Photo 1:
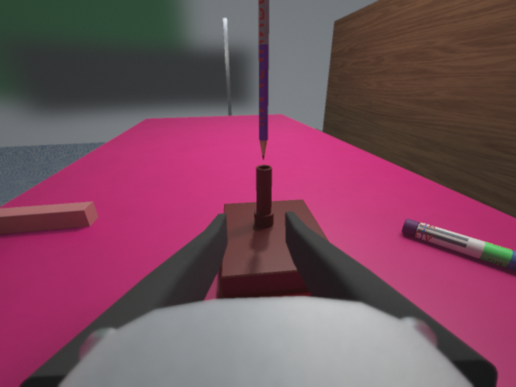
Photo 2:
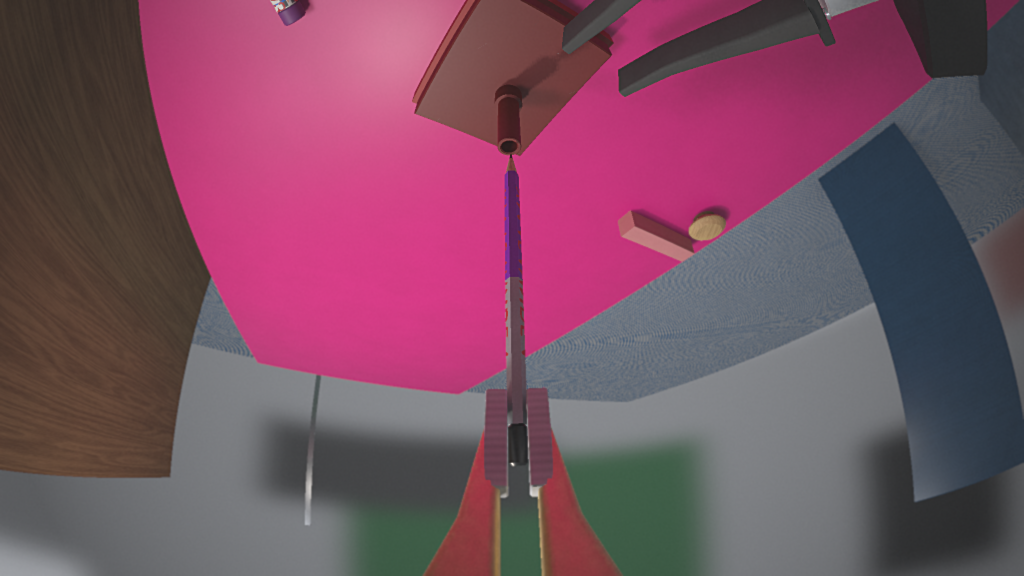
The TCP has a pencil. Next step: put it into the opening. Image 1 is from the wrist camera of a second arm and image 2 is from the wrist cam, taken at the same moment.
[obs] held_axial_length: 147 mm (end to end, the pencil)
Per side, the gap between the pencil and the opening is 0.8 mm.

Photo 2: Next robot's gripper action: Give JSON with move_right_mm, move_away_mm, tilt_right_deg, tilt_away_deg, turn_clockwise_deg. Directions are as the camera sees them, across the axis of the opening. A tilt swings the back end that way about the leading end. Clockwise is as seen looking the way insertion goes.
{"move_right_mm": -0.7, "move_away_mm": 0.0, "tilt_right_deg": 0, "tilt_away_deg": 0, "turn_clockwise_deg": 0}
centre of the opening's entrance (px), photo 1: (264, 167)
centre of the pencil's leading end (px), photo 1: (263, 160)
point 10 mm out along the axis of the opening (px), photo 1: (264, 154)
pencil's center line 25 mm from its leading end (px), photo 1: (263, 126)
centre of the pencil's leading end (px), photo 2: (510, 154)
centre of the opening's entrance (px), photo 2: (509, 147)
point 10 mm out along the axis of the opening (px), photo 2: (509, 159)
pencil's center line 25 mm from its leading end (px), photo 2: (511, 189)
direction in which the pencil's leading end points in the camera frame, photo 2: [-0.02, -0.89, 0.46]
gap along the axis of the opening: 6 mm
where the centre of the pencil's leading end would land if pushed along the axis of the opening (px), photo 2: (510, 147)
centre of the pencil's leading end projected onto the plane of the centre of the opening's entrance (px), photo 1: (263, 167)
